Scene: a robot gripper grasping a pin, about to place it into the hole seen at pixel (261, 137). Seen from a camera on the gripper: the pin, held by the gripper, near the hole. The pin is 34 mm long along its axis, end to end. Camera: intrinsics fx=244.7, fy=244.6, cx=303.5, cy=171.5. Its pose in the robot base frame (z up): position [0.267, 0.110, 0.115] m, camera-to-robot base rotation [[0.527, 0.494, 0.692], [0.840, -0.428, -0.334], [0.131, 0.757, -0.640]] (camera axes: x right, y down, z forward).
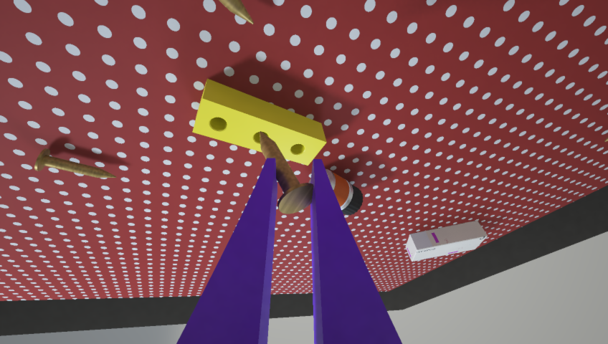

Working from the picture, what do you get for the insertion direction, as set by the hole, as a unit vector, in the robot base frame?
[0.00, 0.00, -1.00]

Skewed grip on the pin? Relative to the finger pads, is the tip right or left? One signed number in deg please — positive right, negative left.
-25

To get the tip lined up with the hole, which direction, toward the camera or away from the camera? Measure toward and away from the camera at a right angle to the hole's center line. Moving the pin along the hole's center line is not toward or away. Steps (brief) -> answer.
Tip at (260, 132), hole at (261, 137)
Gap along the axis ≈ 25.8 mm
Pushed straight in, it lands at (259, 94)
Its miss has a component of 43.5 px toward the camera
Scale that way ≈ 1.7 px/mm
Offset = 43.5 / 1.7 = 25.6 mm
Final answer: Away

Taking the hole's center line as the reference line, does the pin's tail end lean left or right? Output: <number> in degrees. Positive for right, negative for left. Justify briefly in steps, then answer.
Tip at (260, 132)
30 mm back along its center line: (293, 190)
If it were straight, that would be at (262, 198)
The difference has a component of 31.6 px right
At about 3.34 px/mm, that's 31.6 / 3.34 = 9.5 mm
Its tail end leans asin(9.5 / 30) = 18° that way, so its tip points left
Final answer: 18

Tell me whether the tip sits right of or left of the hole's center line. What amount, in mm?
Left, 0.3 mm

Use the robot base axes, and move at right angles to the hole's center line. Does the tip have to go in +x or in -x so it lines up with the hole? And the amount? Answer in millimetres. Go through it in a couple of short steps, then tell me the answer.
Move right ≈ 0.3 mm, along [0.62, 0.78, 0.00]
Move away from the camera ≈ 25.7 mm, along [0.78, -0.62, 0.00]
x: 0.3 × 0.62 + 25.7 × 0.78 = 20.2 mm
Final answer: +x, 20.2 mm

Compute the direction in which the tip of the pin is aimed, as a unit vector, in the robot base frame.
[-0.17, -0.26, -0.95]

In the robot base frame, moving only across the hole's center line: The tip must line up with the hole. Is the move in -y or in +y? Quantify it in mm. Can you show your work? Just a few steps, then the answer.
Move right ≈ 0.3 mm, along [0.62, 0.78, 0.00]
Move away from the camera ≈ 25.7 mm, along [0.78, -0.62, 0.00]
y: 0.3 × 0.78 + 25.7 × -0.62 = -15.7 mm
Final answer: -y, 15.7 mm
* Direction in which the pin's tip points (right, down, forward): [-0.44, -0.69, 0.57]
